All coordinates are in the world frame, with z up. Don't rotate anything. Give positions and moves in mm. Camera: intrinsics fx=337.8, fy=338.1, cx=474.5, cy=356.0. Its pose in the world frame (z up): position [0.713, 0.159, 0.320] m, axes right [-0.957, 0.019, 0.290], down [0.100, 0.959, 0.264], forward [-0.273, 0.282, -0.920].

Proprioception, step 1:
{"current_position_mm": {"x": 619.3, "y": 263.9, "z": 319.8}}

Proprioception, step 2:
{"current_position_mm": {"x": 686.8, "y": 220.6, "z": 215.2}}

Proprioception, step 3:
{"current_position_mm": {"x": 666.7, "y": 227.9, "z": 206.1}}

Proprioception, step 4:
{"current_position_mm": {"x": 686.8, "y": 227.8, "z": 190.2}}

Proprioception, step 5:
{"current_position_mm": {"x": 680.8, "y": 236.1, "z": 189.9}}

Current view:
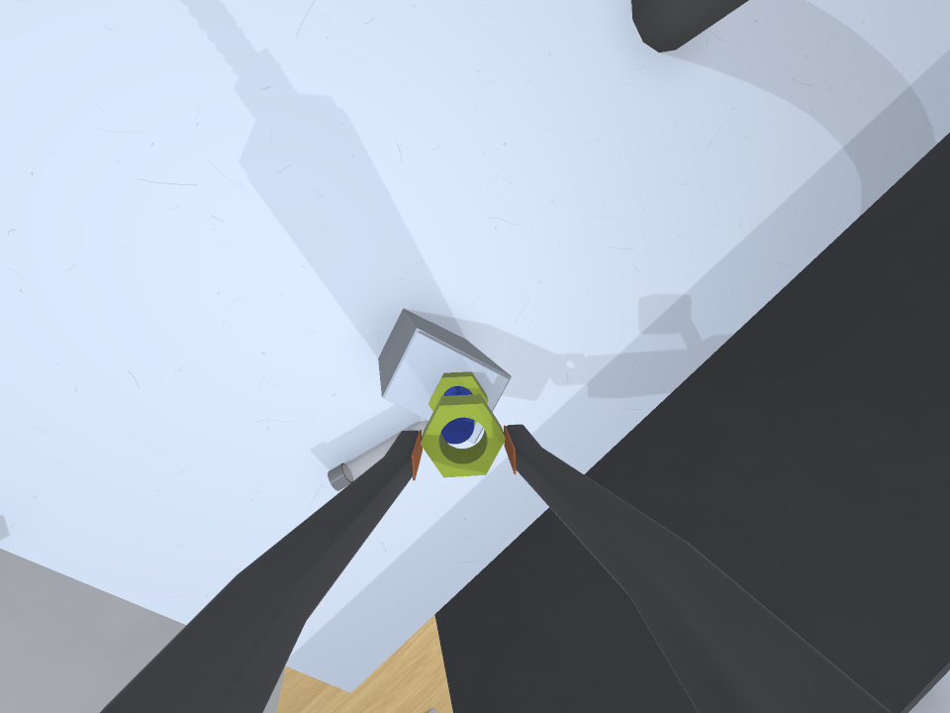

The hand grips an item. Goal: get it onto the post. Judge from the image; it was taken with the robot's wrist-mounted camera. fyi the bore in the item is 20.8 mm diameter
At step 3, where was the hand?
{"x": 666.7, "y": 227.9, "z": 206.1}
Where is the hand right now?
{"x": 680.8, "y": 236.1, "z": 189.9}
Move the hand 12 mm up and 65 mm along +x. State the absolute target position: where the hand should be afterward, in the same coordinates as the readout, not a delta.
{"x": 745.8, "y": 236.1, "z": 201.9}
